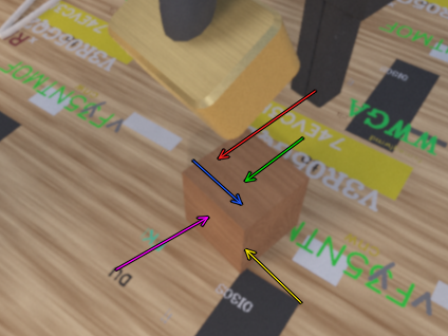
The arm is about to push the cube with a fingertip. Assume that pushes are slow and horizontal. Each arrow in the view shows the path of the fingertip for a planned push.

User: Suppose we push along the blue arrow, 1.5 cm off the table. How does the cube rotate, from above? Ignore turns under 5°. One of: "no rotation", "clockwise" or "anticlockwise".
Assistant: no rotation
